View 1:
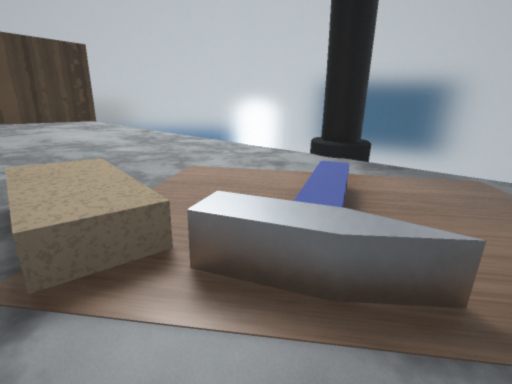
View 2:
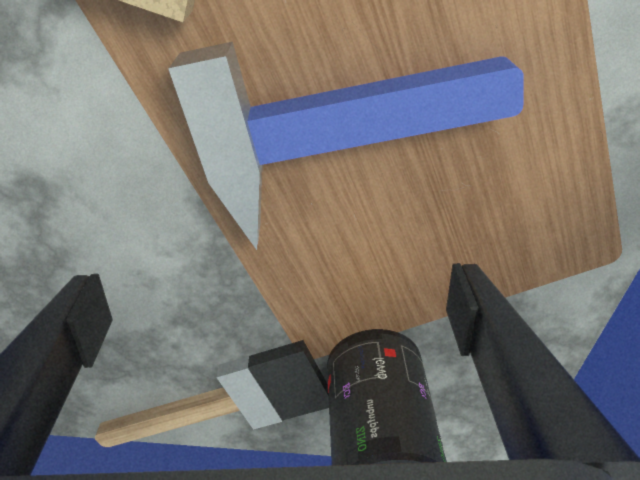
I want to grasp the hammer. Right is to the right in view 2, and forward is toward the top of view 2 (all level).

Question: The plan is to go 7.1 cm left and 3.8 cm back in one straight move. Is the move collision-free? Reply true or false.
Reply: true
